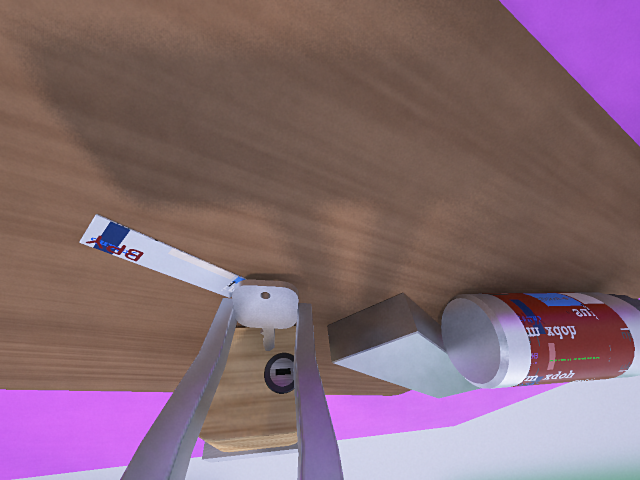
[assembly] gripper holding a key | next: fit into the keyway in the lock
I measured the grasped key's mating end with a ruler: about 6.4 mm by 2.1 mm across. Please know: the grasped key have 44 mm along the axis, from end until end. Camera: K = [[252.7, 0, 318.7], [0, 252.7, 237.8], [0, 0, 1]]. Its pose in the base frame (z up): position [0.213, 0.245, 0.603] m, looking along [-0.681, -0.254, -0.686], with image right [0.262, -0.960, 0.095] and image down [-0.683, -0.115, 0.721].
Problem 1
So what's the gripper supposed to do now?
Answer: Swing the key's tail end 11.0° closer to the camera, pivoting on its tip. Turn it 5.7° counterclockwise, as seen from its tail end. Move the key 7.2 mm right and 9.2 mm closer to the camera. Then push it straight in.
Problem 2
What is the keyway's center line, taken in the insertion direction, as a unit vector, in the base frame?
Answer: [-0.99, -0.14, 0.00]
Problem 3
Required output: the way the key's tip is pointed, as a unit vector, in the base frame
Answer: [-0.97, -0.15, 0.19]
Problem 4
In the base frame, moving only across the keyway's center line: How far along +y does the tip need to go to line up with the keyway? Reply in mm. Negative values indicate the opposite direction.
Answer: -7.3
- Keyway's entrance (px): [283, 371]
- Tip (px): [267, 349]
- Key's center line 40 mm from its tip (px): [265, 290]
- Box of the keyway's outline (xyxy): [275, 368, 290, 375]
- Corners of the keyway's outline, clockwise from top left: [275, 368], [290, 368], [290, 374], [275, 375]
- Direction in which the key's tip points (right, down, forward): [-0.10, 0.82, 0.57]
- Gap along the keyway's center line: 4.8 mm
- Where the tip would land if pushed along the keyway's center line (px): [268, 352]
